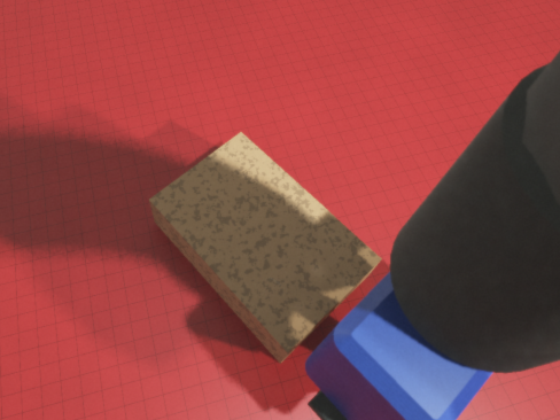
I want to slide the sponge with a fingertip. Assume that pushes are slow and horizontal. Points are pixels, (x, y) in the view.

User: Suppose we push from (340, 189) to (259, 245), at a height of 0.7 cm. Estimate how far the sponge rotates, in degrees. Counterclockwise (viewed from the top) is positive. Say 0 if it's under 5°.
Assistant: 0

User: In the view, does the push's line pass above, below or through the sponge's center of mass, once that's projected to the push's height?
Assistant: Through it

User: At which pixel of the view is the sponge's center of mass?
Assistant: (259, 239)

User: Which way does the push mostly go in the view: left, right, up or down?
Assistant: left
